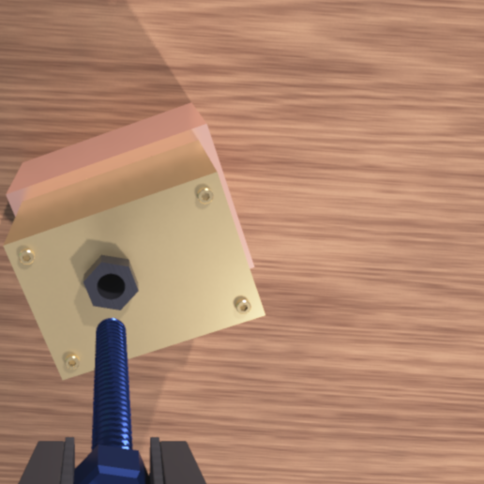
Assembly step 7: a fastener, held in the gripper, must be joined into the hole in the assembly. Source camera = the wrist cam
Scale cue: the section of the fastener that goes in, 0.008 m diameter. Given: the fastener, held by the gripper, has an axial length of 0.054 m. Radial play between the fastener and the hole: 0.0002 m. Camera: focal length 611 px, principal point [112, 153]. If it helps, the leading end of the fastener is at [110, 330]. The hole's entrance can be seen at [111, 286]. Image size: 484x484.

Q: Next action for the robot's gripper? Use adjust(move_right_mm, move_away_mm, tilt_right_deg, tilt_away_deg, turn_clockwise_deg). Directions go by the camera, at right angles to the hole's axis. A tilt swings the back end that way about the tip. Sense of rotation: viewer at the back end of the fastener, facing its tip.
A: adjust(0.0, -0.1, 0, 0, 0)

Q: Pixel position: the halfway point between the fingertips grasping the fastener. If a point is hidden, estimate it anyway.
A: [112, 469]

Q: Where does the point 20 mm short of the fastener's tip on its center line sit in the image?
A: [111, 378]

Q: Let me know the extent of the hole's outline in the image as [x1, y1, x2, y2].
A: [96, 273, 125, 299]

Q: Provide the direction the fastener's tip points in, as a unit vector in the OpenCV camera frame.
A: [-0.01, -0.26, 0.97]

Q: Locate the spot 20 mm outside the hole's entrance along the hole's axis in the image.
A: [110, 322]

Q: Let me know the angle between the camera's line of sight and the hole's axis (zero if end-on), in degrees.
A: 27

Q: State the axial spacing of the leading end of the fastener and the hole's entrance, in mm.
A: 24.2

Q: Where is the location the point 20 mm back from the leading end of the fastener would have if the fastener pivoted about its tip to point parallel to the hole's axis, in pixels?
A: [110, 378]

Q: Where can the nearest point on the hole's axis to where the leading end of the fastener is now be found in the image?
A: [110, 330]
